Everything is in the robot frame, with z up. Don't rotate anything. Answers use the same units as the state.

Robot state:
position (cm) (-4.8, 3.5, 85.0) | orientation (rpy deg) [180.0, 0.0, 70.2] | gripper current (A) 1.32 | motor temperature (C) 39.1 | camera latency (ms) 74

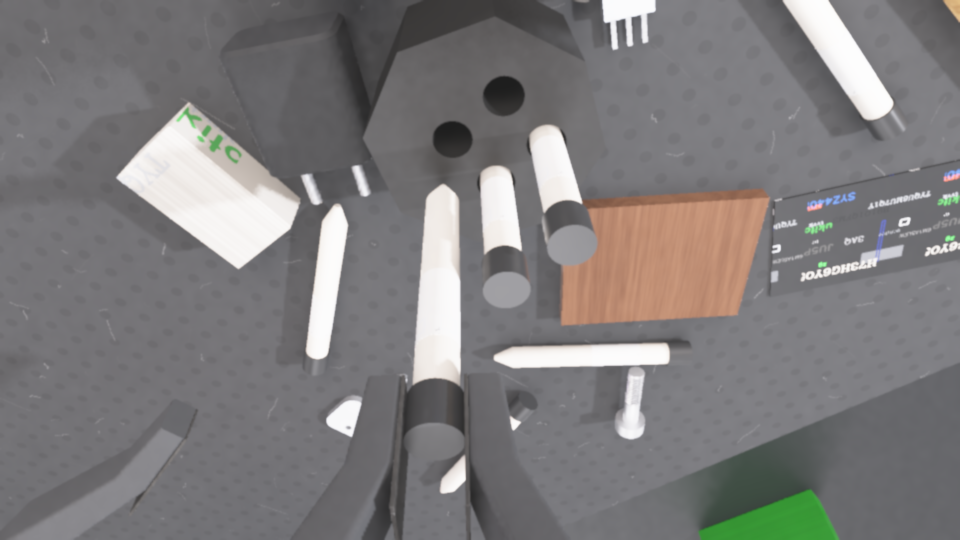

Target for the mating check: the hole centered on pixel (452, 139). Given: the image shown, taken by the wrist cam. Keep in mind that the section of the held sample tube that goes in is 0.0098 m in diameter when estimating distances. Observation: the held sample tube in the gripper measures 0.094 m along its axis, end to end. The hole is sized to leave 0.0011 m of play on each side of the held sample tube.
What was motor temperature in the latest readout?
39.1 C

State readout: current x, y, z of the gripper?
(-4.8, 3.5, 85.0)

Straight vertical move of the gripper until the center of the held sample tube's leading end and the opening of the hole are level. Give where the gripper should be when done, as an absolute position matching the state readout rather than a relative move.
(-4.8, 3.5, 84.8)
